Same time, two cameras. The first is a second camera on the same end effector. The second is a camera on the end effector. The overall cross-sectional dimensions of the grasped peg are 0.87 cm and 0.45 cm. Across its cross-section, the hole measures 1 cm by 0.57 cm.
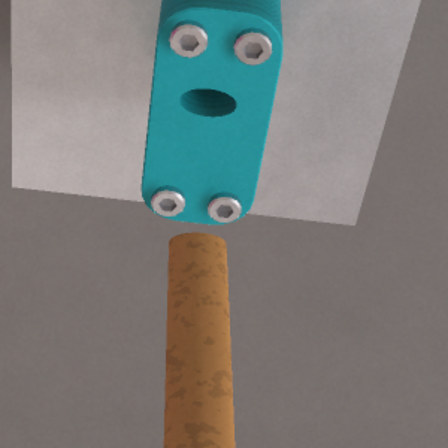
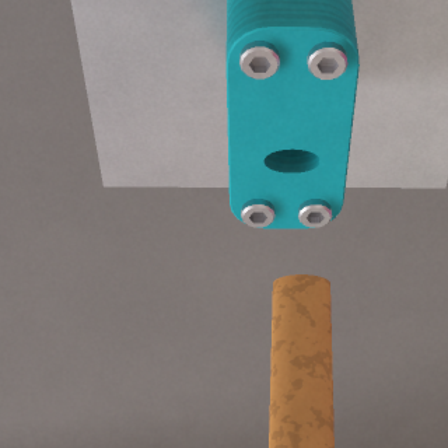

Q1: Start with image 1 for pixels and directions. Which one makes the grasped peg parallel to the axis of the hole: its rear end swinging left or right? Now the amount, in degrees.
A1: 2° left
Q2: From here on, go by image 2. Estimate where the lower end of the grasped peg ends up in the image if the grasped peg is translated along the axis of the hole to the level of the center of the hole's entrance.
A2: [294, 141]
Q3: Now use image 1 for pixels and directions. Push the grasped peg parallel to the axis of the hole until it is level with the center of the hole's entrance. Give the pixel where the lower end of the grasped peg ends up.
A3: [203, 124]
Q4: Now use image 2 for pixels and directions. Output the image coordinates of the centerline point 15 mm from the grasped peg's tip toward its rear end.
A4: [301, 366]
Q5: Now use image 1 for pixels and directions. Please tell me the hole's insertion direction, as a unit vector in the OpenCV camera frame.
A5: [0.03, -0.63, 0.77]
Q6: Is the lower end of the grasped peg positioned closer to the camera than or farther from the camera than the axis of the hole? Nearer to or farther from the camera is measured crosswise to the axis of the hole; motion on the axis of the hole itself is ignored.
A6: farther
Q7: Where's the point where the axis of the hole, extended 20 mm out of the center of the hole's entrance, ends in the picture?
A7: [204, 173]
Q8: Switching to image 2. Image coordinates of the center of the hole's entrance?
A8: [292, 161]
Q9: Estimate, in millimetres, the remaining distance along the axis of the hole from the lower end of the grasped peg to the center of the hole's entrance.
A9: 31.4 mm
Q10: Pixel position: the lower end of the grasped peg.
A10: [301, 283]
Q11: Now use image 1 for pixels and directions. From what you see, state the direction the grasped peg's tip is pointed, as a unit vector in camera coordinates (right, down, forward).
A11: [-0.01, -0.63, 0.77]
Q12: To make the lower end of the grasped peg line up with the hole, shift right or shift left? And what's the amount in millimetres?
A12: 0.6 mm right
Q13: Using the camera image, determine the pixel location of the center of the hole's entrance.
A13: [208, 102]
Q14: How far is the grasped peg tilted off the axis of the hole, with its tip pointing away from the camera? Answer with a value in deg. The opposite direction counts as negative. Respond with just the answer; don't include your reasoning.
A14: 0
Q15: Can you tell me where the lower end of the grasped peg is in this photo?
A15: [197, 243]
